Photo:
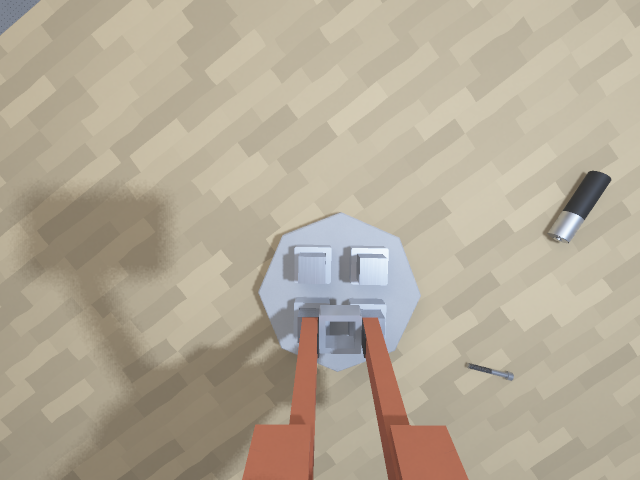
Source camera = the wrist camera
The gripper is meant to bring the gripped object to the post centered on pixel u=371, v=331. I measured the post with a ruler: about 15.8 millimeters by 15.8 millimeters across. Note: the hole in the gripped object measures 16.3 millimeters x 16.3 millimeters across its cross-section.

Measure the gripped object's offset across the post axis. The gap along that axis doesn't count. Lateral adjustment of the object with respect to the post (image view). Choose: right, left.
Right
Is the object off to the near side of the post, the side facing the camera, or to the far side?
near
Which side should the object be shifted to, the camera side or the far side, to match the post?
The far side, 10 mm.
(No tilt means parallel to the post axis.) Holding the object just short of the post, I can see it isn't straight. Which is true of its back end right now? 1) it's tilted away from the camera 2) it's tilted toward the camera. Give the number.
1
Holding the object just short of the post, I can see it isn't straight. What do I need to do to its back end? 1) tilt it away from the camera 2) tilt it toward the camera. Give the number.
2
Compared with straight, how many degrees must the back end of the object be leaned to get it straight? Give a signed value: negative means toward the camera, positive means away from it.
-8°
